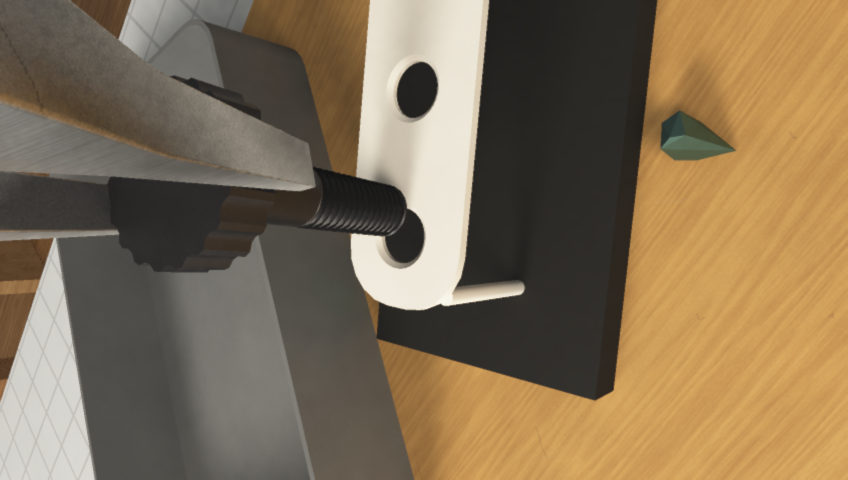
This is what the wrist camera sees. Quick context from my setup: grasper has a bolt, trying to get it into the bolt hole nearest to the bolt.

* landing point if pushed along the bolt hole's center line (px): [388, 210]
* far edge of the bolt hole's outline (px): [378, 234]
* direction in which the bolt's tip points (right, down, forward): [0.52, 0.06, 0.85]
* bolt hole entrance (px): [399, 235]
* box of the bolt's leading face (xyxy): [366, 186, 406, 234]
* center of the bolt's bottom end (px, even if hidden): [386, 210]

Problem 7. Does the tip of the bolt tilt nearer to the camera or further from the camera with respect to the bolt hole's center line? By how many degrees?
further, 6 deg

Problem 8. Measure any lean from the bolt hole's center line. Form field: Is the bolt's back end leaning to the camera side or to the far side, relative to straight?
The back end leans 6° to the camera side.
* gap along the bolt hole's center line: 1 mm

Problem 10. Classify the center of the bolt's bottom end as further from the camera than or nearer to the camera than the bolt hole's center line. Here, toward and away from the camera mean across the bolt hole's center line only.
further
